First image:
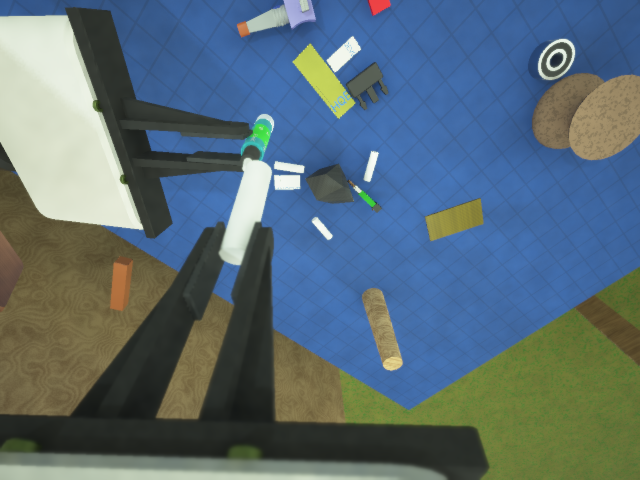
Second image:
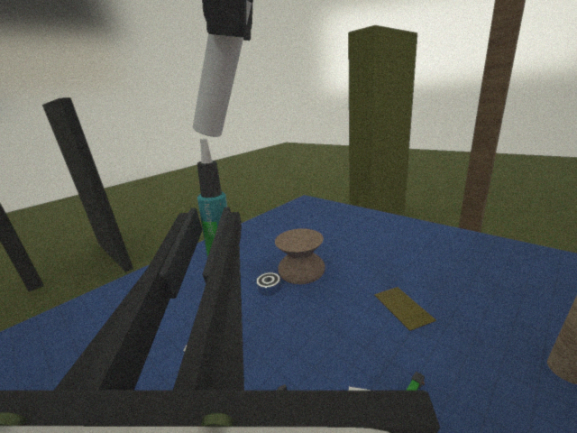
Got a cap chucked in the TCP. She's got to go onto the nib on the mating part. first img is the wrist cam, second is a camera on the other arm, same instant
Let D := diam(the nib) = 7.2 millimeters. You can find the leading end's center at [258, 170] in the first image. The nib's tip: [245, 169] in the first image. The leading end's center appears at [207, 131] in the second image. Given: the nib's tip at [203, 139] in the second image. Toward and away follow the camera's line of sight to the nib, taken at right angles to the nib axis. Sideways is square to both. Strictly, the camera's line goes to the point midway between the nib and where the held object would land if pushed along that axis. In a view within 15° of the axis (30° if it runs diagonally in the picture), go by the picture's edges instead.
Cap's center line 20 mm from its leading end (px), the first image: [248, 209]
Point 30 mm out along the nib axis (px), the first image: [230, 203]
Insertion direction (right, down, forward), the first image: [-0.05, -0.54, 0.84]
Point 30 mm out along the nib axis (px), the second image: [188, 31]
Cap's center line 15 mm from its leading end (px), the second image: [216, 86]
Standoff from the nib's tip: 1.8 mm
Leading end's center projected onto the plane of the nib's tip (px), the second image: [207, 136]
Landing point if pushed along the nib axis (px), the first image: [259, 168]
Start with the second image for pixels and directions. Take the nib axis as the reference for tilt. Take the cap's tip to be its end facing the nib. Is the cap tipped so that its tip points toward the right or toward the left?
Its tip points toward the left.
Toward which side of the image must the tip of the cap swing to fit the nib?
Right
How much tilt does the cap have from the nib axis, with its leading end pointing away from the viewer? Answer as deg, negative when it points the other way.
13.0
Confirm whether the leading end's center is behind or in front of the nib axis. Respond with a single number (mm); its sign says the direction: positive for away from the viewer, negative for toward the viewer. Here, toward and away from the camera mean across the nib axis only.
5.2
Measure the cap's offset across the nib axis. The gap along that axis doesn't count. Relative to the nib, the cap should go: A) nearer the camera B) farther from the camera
A
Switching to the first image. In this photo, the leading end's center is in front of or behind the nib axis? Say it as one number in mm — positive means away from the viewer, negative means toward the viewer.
-2.4
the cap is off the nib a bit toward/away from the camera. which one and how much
toward, 2.4 mm
